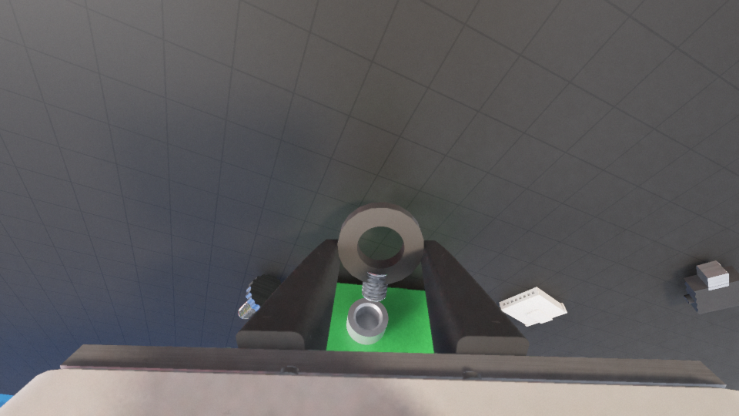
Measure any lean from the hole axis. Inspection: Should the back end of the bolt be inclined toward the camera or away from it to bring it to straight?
The back end should be inclined 23° toward the camera.
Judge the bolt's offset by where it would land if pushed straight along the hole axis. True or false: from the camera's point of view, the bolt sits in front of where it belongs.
True
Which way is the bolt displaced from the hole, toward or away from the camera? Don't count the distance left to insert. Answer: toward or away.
toward
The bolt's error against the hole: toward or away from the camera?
Toward
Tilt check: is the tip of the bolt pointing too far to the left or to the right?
right
